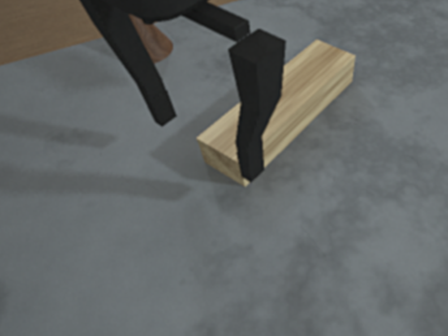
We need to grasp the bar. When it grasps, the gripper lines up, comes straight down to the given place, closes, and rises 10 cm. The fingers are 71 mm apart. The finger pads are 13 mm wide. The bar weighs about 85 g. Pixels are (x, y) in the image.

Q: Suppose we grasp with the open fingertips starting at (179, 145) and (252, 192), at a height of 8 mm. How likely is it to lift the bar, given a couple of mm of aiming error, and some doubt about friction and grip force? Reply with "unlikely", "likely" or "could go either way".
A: could go either way
